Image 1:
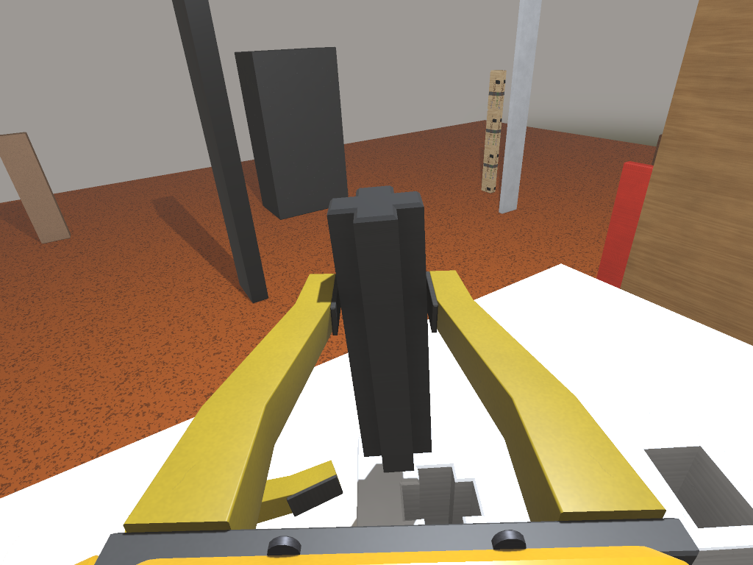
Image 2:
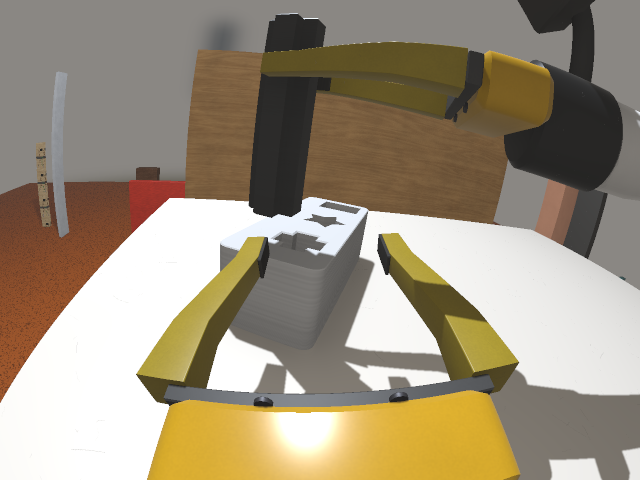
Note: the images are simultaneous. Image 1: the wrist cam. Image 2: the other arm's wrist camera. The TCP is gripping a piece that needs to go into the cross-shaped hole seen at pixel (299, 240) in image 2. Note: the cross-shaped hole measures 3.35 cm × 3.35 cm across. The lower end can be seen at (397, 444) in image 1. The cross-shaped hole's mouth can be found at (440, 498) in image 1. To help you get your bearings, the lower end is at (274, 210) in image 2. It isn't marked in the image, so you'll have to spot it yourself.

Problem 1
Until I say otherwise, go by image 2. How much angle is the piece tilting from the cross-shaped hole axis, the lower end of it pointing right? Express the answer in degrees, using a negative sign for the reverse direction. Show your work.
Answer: Lower end at (274, 210)
50 mm back along its center line: (282, 127)
If it were straight, that would be at (283, 127)
The difference has a component of 0.4 px left
At about 1.74 px/mm, that's 0.4 / 1.74 = 0.2 mm
Its top leans asin(0.2 / 50) = 0° that way
=> 0
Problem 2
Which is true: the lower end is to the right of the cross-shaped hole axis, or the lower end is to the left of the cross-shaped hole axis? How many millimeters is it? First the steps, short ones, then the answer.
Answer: Lower end at (274, 210), cross-shaped hole at (299, 240)
Gap along the axis ≈ 22.5 mm
Pushed straight in, it lands at (271, 244)
Its miss has a component of 27.7 px left
Scale that way ≈ 1.52 px/mm
Offset = 27.7 / 1.52 = 18.2 mm
=> 18.2 mm left
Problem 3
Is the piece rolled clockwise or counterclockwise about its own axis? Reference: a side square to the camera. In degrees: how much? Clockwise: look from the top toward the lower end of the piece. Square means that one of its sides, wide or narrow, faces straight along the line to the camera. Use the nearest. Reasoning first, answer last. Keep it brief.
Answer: Across its lower end, its midline runs from (255, 205) to (294, 214)
Square to the camera, that would run from (252, 208) to (296, 212)
So it's rolled about 26° clockwise
=> 26 degrees clockwise
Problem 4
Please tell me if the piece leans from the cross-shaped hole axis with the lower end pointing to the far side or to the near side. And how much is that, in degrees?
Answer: 2 degrees to the far side
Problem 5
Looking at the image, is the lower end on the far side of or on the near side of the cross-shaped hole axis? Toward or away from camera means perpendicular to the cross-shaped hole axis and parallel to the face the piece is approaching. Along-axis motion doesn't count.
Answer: Near side
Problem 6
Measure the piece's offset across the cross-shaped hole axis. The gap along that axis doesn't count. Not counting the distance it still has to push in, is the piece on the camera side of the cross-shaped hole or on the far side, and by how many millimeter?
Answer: On the camera side, 12.2 mm.
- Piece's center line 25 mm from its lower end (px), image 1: (393, 404)
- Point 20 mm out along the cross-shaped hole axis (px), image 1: (441, 469)
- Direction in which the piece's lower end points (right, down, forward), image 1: [0.08, 0.86, 0.50]
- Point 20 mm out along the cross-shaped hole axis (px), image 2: (303, 212)
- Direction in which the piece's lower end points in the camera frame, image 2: [-0.13, 0.91, 0.39]
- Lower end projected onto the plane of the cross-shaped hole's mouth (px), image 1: (398, 476)
